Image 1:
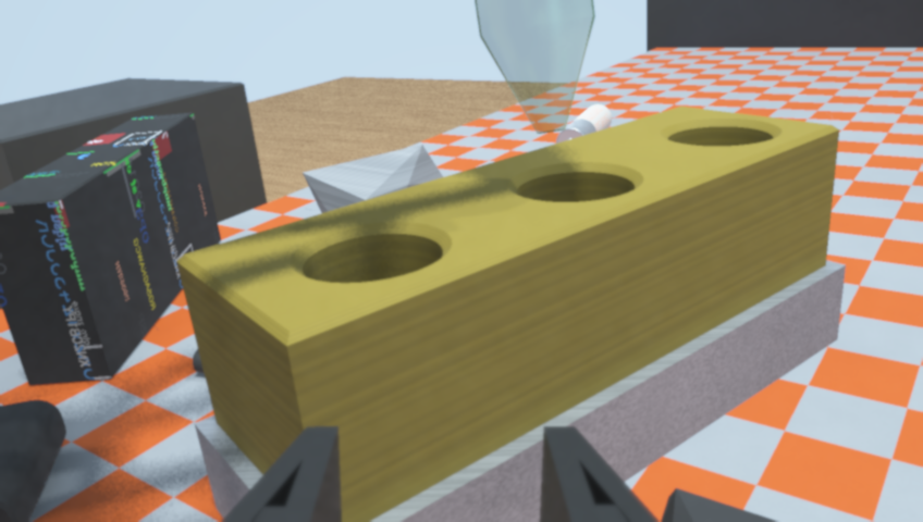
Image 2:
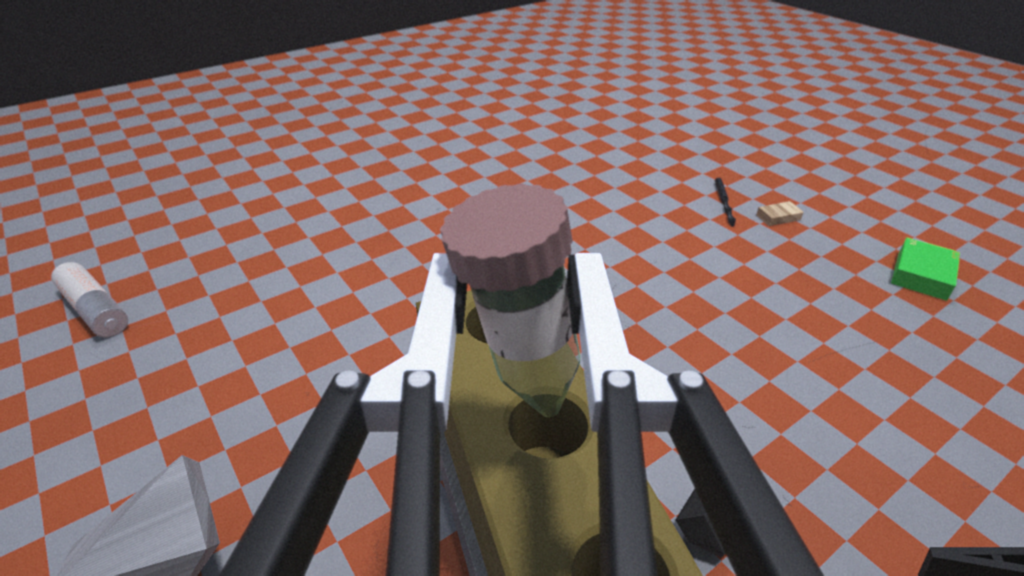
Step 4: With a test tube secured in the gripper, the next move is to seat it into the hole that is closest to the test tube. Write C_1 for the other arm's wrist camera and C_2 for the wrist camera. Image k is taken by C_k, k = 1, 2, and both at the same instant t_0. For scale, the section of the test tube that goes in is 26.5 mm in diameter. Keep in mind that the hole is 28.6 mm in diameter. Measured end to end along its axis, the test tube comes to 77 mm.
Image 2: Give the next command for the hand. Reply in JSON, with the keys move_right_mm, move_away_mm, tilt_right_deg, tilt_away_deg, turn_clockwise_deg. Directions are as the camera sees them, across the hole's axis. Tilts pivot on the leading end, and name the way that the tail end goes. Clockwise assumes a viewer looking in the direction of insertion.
{"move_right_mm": -0.3, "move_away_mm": 5.5, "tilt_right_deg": 11, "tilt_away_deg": 2, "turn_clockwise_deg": 0}

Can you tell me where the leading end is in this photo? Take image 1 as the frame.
(551, 131)

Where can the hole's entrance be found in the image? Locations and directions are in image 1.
(574, 180)

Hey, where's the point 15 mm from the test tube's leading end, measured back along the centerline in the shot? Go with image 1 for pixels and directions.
(542, 66)

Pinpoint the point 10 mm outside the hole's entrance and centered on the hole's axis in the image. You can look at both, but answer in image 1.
(573, 140)

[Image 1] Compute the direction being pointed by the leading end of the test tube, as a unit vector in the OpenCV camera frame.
[0.16, 0.97, 0.20]

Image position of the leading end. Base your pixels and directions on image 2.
(549, 409)

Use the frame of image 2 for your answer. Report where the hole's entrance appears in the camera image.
(548, 420)

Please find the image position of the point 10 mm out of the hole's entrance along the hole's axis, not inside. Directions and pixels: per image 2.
(549, 402)

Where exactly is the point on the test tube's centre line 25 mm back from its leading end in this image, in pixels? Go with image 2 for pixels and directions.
(537, 358)

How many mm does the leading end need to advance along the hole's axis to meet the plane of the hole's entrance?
13 mm

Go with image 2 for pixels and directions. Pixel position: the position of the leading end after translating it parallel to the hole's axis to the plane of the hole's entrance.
(548, 433)

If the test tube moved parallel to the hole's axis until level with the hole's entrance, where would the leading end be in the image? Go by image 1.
(553, 184)

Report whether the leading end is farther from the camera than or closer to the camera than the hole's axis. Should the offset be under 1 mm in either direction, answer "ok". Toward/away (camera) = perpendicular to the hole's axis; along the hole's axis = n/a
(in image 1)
Closer
